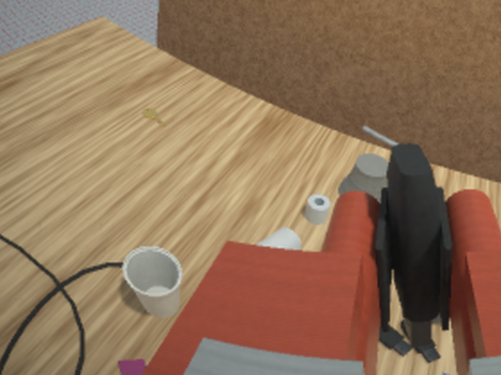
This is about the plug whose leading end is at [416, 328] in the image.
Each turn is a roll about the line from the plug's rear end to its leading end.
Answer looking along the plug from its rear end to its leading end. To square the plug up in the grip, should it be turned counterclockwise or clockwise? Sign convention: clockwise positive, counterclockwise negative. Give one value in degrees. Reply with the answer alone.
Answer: +11
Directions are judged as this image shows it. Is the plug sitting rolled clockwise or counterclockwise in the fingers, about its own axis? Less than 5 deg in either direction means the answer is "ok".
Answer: Counterclockwise
